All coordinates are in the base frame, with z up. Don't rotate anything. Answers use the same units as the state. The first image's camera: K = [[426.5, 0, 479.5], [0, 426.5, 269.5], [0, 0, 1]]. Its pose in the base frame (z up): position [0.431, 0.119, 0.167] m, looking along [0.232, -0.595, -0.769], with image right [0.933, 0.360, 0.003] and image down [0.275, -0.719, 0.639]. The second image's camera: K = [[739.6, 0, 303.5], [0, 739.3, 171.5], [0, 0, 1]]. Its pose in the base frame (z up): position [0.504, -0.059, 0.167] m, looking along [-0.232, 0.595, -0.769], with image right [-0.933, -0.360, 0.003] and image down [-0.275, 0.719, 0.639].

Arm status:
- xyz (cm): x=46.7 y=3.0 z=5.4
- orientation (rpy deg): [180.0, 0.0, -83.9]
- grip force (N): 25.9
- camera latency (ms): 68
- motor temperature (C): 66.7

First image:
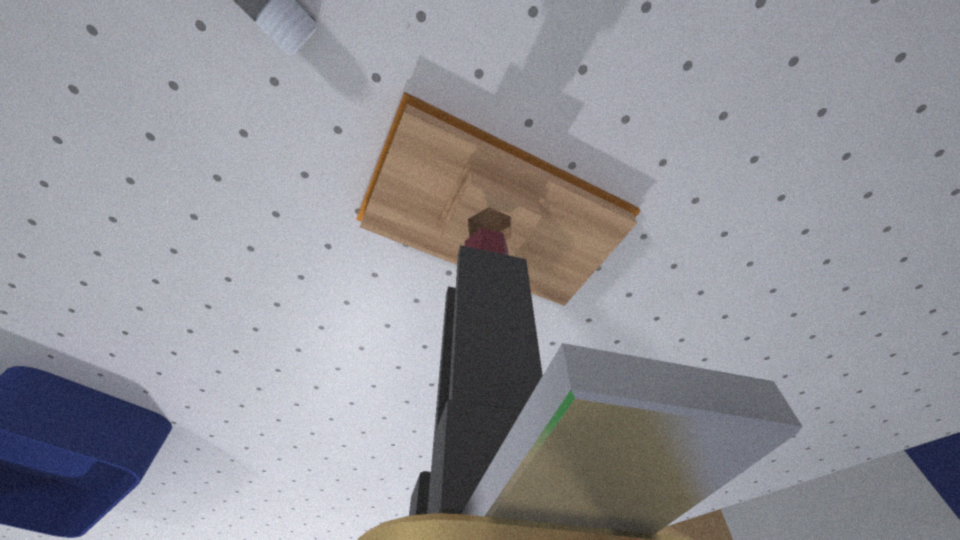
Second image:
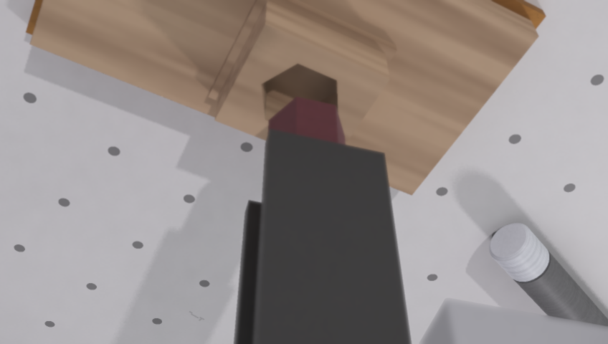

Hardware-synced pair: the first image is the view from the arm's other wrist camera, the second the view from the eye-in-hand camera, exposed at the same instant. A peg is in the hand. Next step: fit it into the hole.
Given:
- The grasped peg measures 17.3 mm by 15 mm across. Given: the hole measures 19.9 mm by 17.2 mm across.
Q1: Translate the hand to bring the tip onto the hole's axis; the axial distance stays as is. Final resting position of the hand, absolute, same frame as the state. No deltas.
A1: x=46.8 y=3.1 z=5.4
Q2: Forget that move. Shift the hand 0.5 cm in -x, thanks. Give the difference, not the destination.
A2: x=-0.5 y=0.0 z=0.0
